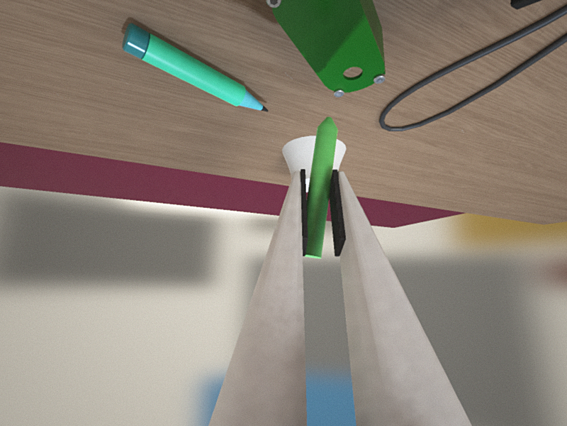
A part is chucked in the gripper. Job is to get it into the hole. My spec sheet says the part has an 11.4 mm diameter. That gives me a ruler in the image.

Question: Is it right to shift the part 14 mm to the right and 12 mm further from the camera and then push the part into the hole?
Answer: No. Tilt the part's back end 8.2° to the right, pivoting on its leading end. Then make that move, and push it straight in.
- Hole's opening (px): [352, 73]
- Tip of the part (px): [328, 118]
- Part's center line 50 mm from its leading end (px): [316, 205]
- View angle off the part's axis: 58.5°
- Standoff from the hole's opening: 36 mm
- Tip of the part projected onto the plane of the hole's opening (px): [327, 63]
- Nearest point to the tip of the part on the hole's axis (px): [355, 126]
